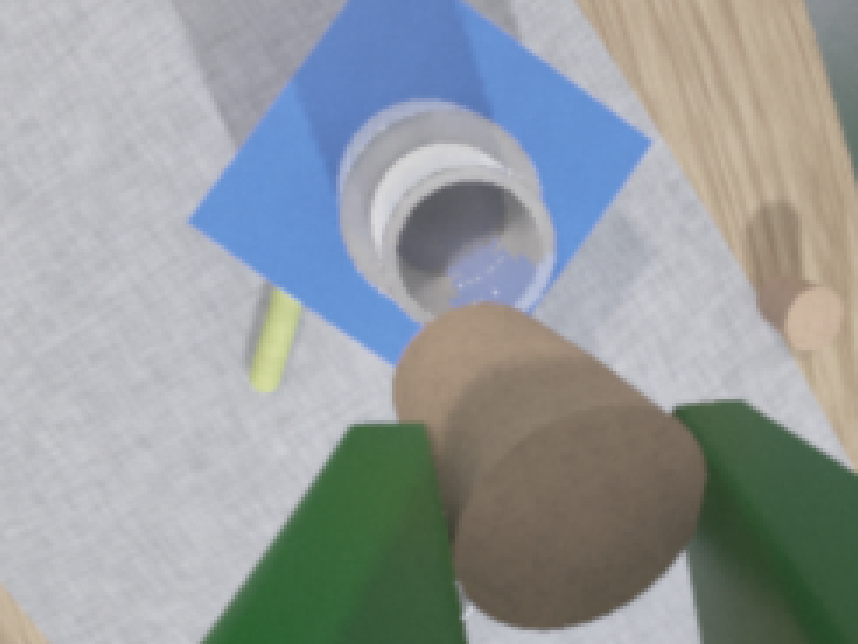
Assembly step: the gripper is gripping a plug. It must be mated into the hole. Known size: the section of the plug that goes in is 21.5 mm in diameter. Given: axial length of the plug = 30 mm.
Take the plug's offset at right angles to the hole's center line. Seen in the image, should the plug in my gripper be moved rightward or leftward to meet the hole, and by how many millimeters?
Rightward, 5 mm
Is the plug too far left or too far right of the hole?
left
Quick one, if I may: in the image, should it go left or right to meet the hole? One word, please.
right
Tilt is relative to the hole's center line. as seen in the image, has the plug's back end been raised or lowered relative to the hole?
it's been lowered.
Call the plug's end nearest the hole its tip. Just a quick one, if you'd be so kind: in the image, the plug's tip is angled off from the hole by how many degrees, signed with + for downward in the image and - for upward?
-6°
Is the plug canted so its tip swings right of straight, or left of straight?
Left
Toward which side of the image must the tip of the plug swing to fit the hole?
Right
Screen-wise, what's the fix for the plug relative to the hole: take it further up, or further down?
Take it further up on the screen.
